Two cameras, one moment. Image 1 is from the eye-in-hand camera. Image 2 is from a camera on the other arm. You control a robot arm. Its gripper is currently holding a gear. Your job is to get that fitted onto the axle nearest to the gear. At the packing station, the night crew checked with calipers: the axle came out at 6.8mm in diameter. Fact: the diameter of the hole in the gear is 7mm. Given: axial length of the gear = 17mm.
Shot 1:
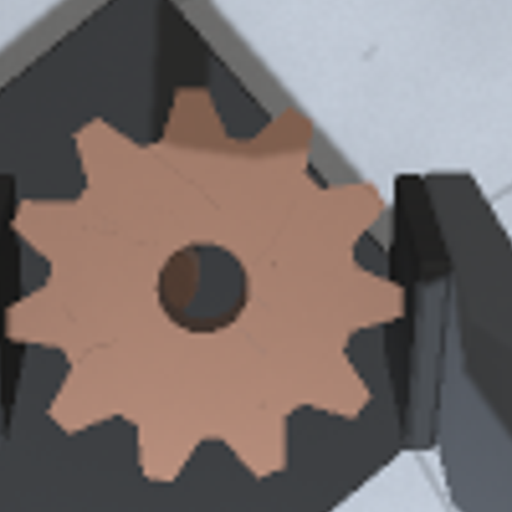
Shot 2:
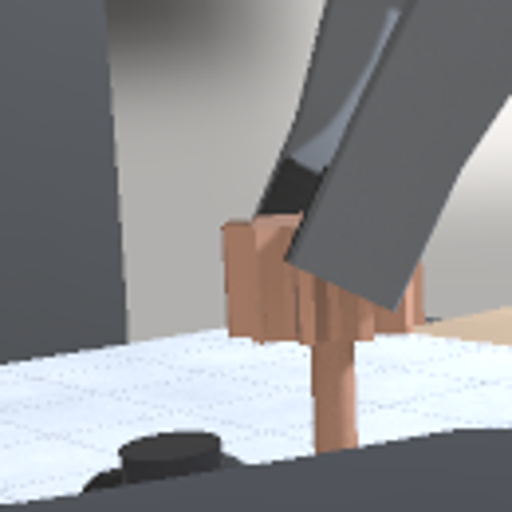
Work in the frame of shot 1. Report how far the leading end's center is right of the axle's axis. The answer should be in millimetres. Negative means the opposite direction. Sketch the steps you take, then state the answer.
Leading end at [203, 279], axle at [159, 280]
Gap along the axis ≈ 0.1 mm
Pushed straight on, it lands at [203, 279]
Its miss has a component of 43.9 px right
Scale that way ≈ 11.34 px/mm
Offset = 43.9 / 11.34 = 3.9 mm
Answer: 3.9
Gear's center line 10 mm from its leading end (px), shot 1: [203, 284]
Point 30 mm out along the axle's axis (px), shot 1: [144, 297]
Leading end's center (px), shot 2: [325, 328]
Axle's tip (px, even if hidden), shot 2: [331, 333]
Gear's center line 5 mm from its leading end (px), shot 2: [324, 296]
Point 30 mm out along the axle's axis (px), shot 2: [320, 133]
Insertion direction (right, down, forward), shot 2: [0.08, 0.99, 0.11]
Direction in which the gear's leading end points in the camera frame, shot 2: [0.08, 0.99, 0.11]
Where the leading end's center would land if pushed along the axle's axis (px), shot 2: [325, 329]
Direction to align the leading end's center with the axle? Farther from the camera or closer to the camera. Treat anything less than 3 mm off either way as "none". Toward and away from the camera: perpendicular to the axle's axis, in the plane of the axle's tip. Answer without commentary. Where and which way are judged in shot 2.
Closer
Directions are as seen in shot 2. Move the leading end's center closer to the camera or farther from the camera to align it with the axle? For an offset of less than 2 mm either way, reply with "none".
Closer
